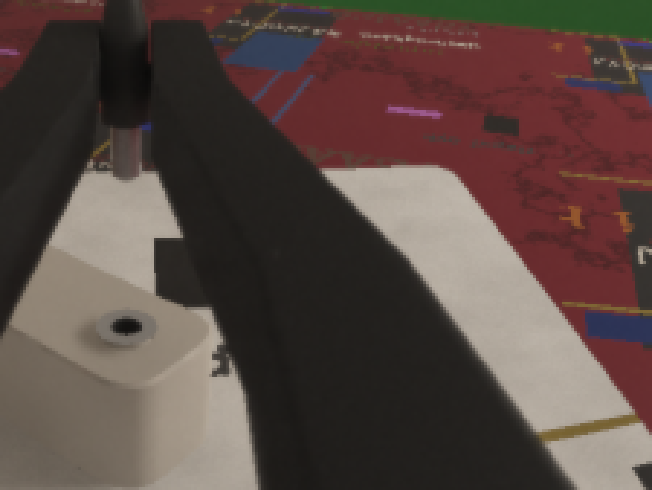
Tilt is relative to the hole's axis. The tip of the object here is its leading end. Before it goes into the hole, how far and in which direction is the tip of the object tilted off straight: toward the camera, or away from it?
5° toward the camera
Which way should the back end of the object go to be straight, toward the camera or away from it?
Toward the camera, by 5°.
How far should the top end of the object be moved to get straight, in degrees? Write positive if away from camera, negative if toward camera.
-5°
